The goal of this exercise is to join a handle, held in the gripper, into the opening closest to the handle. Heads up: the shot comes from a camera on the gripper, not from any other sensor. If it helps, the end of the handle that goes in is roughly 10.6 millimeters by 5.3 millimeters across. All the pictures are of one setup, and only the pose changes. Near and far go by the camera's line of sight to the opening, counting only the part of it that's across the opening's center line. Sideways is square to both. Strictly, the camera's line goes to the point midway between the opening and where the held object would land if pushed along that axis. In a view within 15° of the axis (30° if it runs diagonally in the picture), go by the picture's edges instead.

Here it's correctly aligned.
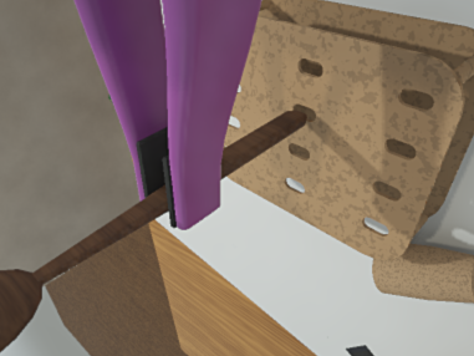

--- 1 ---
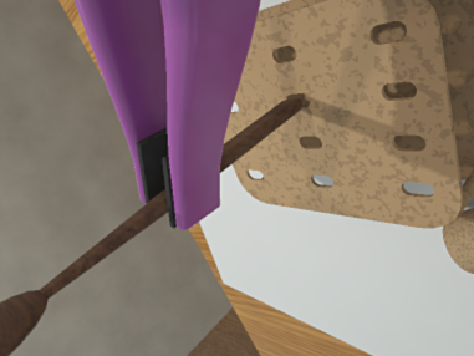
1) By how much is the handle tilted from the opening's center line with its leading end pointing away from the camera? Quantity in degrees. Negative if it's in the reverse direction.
0
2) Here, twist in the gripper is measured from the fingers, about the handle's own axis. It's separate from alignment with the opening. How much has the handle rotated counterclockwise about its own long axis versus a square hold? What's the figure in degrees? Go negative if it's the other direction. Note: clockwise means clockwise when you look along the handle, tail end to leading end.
+23
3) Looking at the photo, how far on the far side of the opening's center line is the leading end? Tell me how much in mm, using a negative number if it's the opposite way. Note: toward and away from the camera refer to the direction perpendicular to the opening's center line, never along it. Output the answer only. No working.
+0.3
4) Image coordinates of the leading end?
(296, 101)
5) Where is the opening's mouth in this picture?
(298, 100)
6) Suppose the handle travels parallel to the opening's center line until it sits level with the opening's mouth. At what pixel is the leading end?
(297, 100)

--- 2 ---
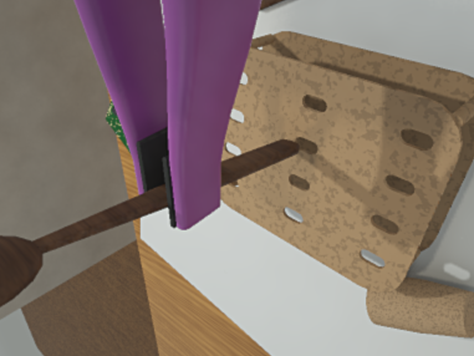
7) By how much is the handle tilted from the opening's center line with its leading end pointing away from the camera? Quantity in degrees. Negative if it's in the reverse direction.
+7
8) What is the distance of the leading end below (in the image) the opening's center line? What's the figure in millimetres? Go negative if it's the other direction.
-3.2
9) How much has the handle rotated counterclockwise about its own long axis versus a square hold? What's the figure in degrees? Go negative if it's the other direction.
0
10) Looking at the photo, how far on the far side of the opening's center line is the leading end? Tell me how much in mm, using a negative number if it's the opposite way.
+4.7
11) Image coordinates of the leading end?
(293, 145)
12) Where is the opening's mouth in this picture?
(306, 145)
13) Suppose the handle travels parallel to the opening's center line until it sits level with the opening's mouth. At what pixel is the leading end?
(295, 144)

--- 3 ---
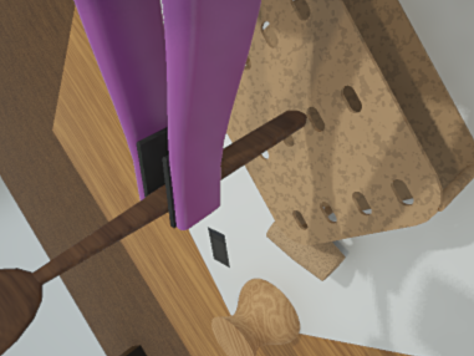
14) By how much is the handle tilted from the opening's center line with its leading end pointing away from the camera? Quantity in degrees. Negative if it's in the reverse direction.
0
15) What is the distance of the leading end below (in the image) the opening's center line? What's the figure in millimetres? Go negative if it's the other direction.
-4.5
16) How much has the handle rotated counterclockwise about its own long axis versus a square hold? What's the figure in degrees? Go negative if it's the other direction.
-4
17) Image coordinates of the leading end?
(300, 115)
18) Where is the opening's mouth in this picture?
(315, 119)
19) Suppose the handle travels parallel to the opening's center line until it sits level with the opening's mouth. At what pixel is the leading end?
(310, 109)

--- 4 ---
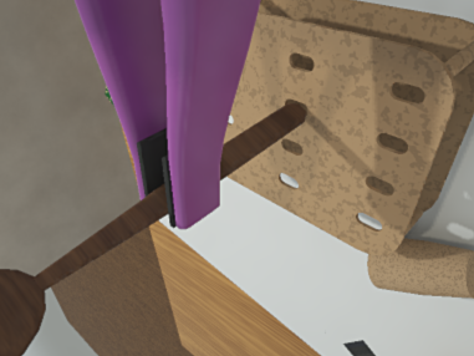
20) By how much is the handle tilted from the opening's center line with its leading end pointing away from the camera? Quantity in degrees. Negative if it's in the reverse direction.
-1
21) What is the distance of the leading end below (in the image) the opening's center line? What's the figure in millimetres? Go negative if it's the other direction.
+1.6
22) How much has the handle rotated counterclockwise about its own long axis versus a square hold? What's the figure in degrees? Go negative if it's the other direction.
-25
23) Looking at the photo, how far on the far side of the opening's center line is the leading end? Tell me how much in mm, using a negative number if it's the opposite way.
-1.6
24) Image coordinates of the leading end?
(300, 109)
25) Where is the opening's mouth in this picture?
(296, 107)
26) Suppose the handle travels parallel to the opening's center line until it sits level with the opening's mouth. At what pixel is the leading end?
(300, 109)

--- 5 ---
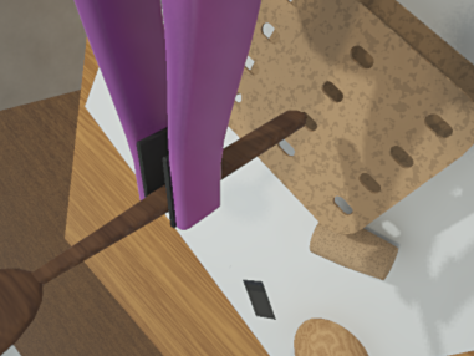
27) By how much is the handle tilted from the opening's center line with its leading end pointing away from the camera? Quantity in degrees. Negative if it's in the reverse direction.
-8
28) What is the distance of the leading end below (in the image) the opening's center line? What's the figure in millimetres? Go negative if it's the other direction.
+2.6
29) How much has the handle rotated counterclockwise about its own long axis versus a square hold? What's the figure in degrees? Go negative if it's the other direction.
-4
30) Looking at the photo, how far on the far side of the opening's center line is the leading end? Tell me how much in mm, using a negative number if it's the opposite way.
+3.5
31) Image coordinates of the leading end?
(300, 115)
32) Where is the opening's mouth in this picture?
(332, 92)
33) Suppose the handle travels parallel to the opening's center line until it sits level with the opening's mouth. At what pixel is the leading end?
(328, 100)

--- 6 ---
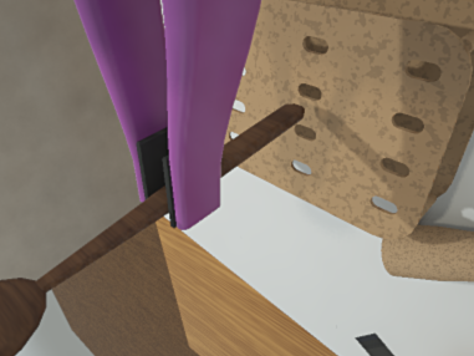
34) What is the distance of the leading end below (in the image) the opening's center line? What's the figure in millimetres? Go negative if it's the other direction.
+3.3
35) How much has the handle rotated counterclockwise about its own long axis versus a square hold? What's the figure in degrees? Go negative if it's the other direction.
0
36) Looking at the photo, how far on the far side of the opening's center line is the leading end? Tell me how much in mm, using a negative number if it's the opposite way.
+2.5
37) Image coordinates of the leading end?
(298, 108)
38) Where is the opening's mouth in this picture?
(309, 92)
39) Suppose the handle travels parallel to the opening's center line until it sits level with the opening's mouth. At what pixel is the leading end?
(309, 101)

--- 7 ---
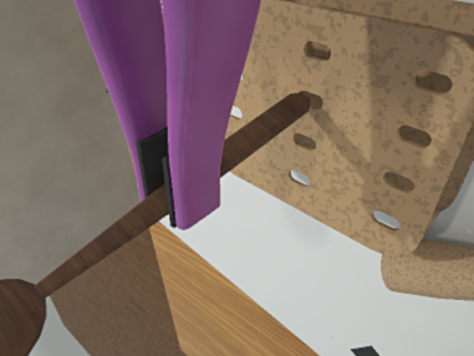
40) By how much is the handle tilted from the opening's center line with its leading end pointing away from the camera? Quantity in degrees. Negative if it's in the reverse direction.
-6
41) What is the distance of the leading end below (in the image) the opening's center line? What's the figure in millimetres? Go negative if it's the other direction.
-1.7
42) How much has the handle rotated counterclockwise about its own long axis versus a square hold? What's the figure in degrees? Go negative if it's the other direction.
-18
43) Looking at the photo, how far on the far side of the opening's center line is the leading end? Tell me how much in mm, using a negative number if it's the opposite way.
+1.7
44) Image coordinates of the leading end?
(304, 98)
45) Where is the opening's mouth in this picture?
(310, 100)
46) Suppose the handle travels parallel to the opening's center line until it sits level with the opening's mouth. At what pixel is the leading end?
(305, 98)
